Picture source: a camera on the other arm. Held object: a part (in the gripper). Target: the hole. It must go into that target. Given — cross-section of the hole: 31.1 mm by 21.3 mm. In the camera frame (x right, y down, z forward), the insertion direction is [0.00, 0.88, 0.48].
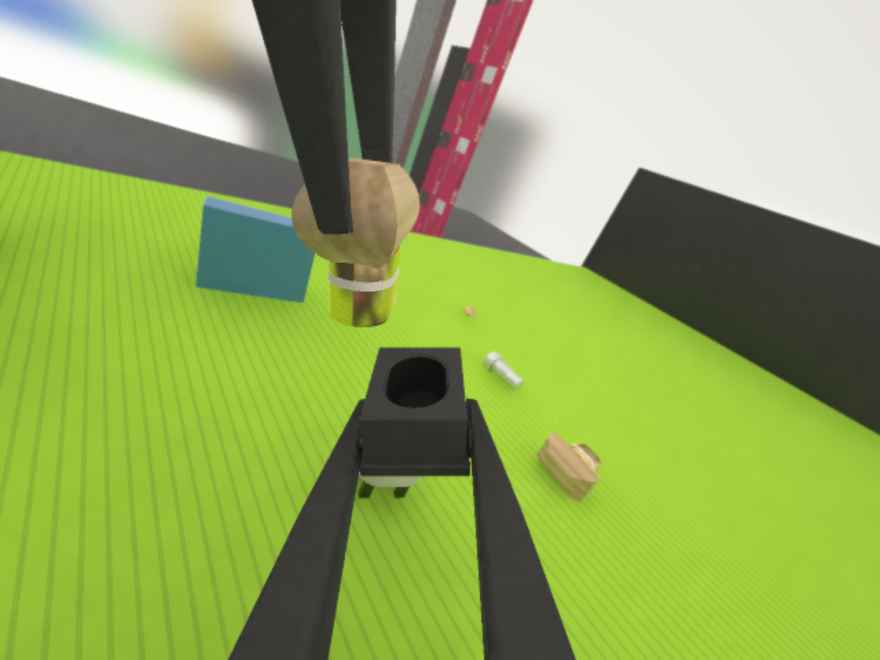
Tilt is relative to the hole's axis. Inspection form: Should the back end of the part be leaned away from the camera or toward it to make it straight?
The back end should be leaned 2° toward the camera.
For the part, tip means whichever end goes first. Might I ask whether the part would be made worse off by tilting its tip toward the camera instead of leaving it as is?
Yes
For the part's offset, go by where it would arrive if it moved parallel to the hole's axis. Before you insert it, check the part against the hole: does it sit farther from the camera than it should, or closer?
Farther
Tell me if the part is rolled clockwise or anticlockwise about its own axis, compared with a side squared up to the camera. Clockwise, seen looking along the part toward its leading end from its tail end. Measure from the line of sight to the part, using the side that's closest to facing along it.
clockwise
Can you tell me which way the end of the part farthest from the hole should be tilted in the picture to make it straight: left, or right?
Left
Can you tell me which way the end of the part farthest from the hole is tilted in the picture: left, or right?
Right
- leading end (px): [364, 309]
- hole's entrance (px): [417, 377]
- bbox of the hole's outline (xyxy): [385, 355, 446, 405]
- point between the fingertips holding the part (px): [363, 221]
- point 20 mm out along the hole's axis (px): [415, 329]
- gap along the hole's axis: 26.3 mm
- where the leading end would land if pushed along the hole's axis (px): [371, 374]
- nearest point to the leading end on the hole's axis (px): [414, 312]
